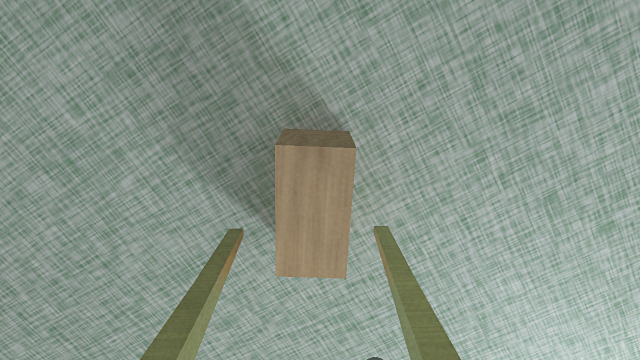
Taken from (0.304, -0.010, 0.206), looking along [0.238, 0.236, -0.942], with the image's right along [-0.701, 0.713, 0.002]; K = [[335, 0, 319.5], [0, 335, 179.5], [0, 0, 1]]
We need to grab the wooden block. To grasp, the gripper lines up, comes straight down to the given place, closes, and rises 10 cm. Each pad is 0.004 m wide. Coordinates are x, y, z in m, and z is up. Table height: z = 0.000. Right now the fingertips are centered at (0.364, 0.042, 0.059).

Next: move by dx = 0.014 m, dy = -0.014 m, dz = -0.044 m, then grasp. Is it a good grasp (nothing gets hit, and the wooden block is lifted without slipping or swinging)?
No

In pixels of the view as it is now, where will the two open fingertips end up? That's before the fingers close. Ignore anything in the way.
(227, 196) and (331, 194)

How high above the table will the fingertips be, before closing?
0.015 m

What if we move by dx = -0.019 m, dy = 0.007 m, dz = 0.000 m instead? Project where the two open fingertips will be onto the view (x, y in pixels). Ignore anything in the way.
(280, 215) and (412, 212)

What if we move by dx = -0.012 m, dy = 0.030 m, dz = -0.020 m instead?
(306, 233) and (420, 231)

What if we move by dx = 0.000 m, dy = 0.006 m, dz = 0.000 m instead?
(252, 238) and (381, 236)

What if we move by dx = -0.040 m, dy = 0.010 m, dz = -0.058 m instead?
(316, 157) and (417, 155)

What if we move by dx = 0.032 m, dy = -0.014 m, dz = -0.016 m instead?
(192, 238) and (309, 236)

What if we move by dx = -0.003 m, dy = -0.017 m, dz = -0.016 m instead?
(228, 192) and (351, 190)

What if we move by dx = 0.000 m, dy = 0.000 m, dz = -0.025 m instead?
(253, 210) and (367, 208)
